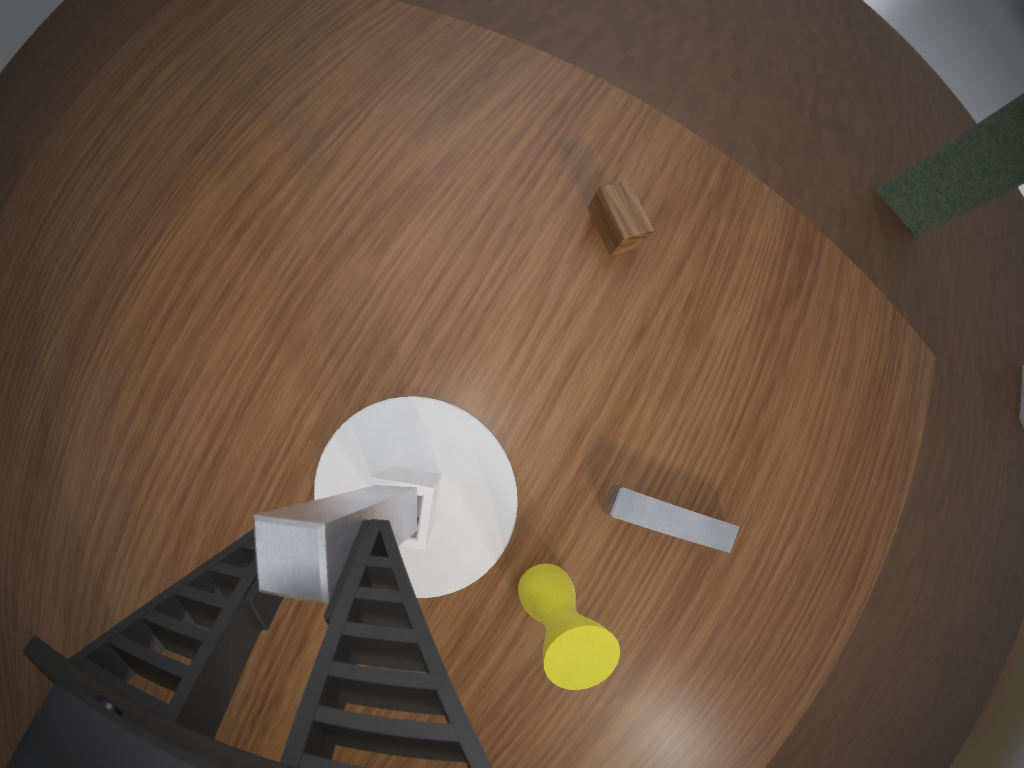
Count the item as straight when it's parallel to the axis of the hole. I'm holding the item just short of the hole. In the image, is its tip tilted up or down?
Down

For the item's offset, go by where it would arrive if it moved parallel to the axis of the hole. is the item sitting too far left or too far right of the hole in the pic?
too far right

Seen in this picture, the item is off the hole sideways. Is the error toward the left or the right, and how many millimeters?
Toward the right, 1.1 mm

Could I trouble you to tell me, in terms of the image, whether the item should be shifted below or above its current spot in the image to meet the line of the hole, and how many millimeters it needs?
Below, 4.2 mm

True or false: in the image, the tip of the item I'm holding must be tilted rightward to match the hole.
False

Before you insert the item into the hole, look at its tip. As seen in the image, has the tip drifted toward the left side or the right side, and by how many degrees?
The right side, 6 degrees

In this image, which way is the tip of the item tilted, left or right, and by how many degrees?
Right, 6 degrees

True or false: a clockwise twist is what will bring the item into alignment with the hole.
True

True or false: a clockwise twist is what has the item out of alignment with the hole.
False

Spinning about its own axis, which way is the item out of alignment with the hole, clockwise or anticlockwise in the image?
It's out anticlockwise.
